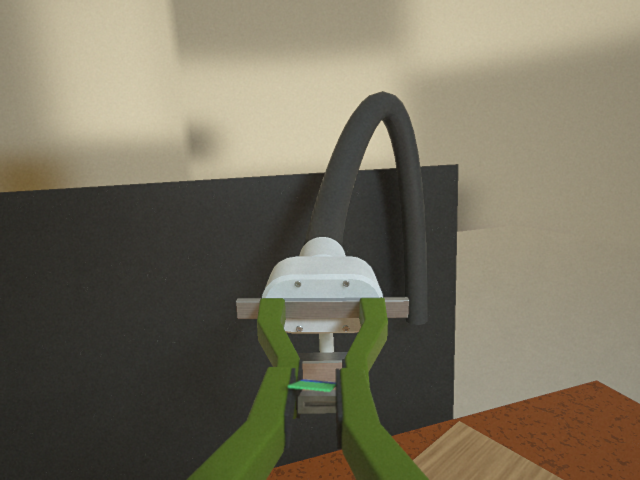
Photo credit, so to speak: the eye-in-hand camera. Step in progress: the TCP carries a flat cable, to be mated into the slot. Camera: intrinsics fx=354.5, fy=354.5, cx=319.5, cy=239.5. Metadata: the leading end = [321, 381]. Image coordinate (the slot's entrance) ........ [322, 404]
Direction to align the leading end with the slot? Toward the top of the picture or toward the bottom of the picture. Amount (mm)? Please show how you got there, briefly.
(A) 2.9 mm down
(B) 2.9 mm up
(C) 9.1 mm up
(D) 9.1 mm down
Leading end at [321, 381], slot at [322, 404]
Gap along the axis ≈ 1.0 mm
Pushed straight in, it lands at [321, 381]
Its miss has a component of 23.1 px toward the top of the picture
Scale that way ≈ 2.54 px/mm
Offset = 23.1 / 2.54 = 9.1 mm
Answer: D

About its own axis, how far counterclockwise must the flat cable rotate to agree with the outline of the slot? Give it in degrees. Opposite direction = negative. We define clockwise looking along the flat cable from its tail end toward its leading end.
5

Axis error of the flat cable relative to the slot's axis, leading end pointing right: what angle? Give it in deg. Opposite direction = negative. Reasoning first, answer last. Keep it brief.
Leading end at [321, 381]
30 mm back along its center line: [310, 387]
If it were straight, that would be at [320, 388]
The difference has a component of 10.6 px left
At about 2.87 px/mm, that's 10.6 / 2.87 = 3.7 mm
Its tail end leans asin(3.7 / 30) = 7° that way, so its leading end points right
Answer: 7

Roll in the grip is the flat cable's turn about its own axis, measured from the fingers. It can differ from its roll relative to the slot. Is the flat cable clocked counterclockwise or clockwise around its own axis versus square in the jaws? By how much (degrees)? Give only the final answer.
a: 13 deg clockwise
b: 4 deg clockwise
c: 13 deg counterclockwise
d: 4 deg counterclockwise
b

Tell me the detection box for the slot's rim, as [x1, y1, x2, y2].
[304, 402, 339, 406]

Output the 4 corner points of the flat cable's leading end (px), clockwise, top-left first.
[305, 378], [338, 382], [338, 384], [304, 381]

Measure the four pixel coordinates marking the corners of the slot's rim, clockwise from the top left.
[304, 402], [339, 402], [339, 406], [304, 406]

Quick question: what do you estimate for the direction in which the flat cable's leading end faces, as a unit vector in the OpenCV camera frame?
[0.14, 0.30, 0.94]

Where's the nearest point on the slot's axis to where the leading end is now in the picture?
[322, 404]
